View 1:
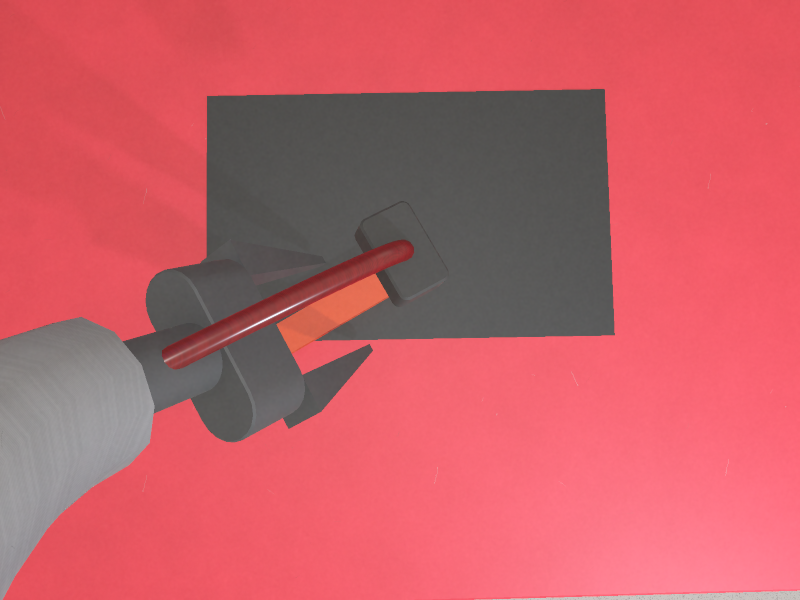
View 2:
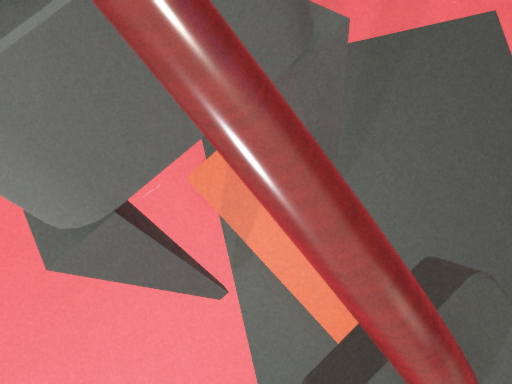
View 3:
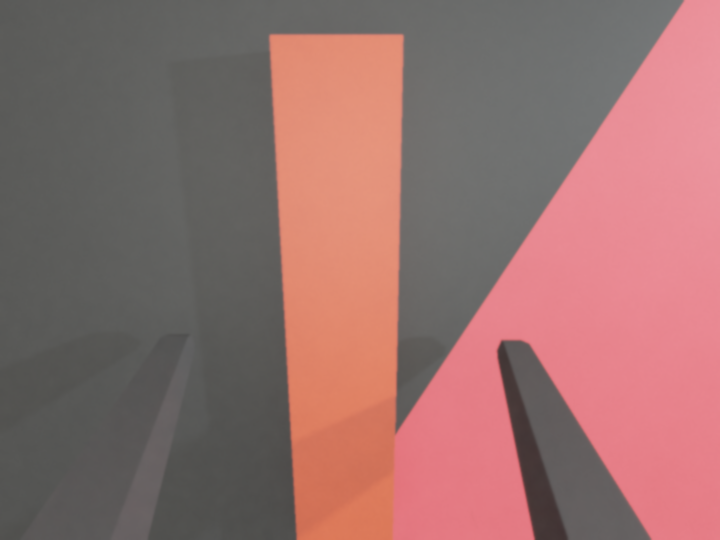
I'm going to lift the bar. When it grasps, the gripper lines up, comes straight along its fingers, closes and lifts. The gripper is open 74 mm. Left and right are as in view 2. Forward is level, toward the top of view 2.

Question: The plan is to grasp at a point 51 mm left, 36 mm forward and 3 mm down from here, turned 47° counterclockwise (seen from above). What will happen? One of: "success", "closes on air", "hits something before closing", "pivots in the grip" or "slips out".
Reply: slips out
